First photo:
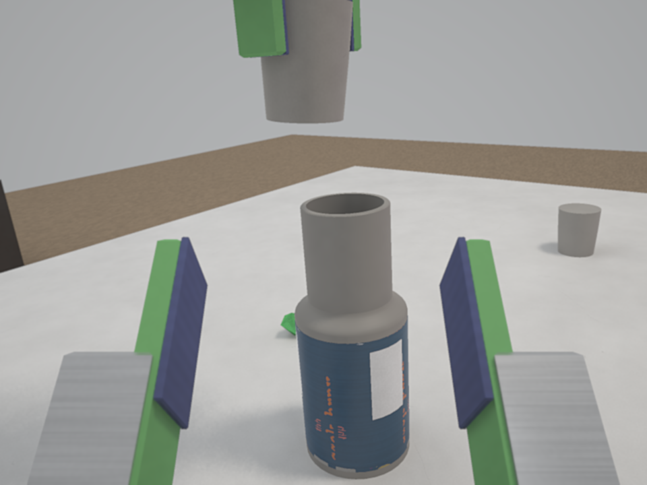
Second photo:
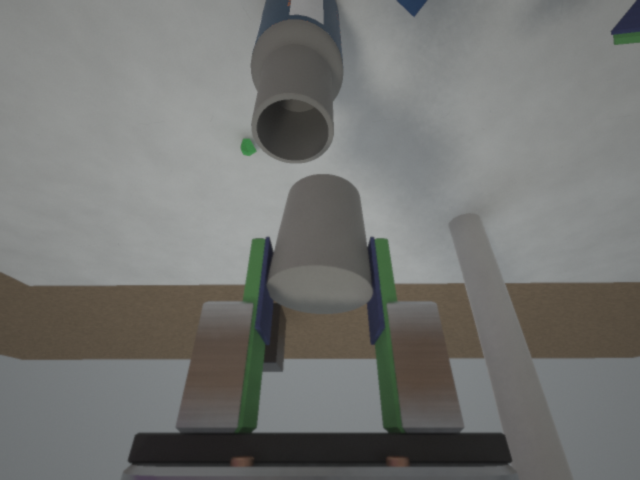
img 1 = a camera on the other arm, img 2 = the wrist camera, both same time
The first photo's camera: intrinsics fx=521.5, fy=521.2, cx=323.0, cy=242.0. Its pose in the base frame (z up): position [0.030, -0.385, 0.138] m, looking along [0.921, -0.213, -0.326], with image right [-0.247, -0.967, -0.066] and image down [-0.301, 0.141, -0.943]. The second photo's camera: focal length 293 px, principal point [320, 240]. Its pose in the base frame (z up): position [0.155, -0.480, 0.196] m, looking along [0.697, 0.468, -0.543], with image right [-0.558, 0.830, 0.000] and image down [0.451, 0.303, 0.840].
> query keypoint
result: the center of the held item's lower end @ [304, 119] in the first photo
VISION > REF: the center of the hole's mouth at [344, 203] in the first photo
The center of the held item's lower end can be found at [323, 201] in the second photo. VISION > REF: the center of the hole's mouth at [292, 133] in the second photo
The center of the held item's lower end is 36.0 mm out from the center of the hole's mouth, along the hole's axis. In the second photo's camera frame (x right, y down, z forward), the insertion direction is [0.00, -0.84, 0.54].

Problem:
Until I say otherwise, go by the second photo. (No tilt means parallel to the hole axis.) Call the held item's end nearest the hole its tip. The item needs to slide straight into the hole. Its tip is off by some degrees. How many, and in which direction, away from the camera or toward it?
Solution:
3 degrees, away from the camera.
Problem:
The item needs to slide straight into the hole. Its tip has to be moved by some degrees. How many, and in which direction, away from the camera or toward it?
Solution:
3 degrees, toward the camera.
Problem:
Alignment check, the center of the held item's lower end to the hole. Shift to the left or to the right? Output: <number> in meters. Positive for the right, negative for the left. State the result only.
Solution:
-0.014
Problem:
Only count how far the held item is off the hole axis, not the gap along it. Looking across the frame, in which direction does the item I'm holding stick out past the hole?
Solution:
To the right.
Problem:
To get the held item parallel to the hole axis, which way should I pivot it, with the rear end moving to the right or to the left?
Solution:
right
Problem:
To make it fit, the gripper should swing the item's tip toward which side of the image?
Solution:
Left
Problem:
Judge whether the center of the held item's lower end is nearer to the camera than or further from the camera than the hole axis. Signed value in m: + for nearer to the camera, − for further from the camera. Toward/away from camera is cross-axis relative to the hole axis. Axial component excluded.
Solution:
-0.005
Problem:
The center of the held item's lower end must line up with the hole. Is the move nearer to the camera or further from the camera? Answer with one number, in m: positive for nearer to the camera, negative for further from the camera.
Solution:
0.005
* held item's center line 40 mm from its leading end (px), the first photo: [304, 4]
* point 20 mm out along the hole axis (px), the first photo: [342, 155]
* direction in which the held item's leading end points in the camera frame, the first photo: [-0.01, 0.94, 0.33]
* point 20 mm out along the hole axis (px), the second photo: [290, 163]
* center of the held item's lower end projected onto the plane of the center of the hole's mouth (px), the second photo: [323, 143]
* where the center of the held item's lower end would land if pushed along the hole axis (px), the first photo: [311, 209]
